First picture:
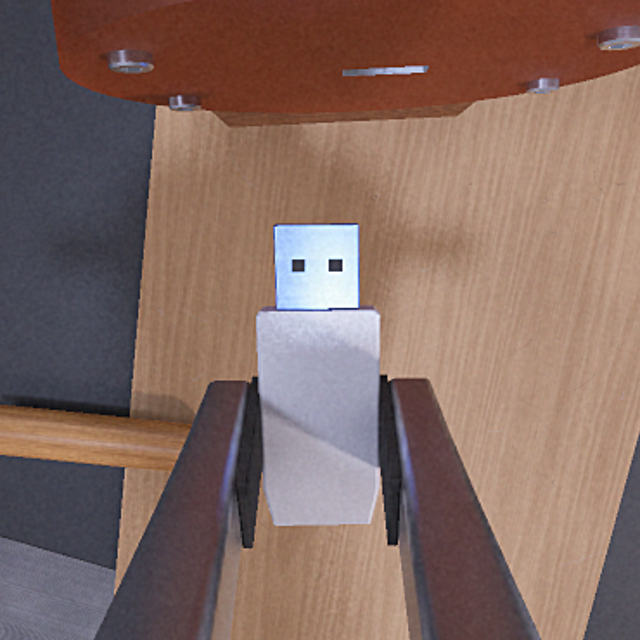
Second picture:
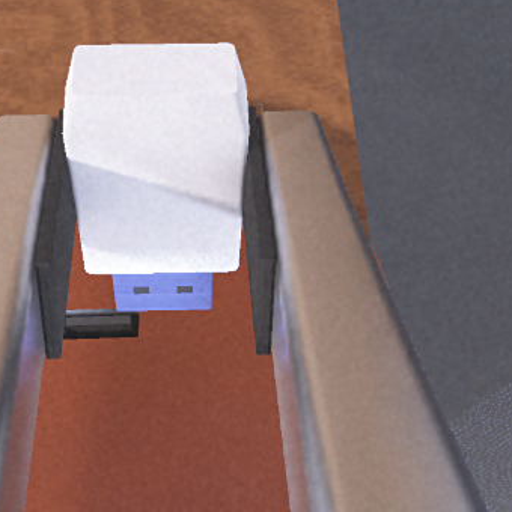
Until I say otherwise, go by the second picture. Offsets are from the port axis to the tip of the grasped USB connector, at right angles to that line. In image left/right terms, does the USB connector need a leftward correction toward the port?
Yes
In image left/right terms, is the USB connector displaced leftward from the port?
No
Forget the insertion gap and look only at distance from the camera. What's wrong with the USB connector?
Too close to the camera.
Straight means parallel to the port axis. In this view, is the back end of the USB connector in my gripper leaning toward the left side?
No
